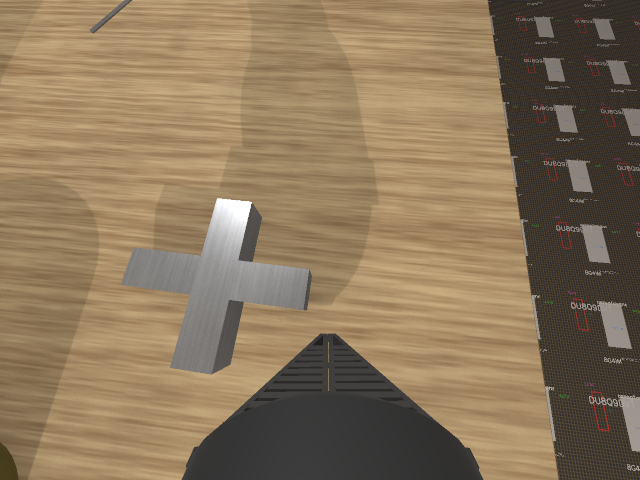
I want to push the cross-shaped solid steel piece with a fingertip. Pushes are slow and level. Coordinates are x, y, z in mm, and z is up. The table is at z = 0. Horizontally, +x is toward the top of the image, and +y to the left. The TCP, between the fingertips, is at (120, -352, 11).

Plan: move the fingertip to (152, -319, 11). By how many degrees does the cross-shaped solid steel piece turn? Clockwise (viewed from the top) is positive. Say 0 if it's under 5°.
-19

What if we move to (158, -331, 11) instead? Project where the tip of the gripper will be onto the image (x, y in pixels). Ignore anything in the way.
(293, 269)
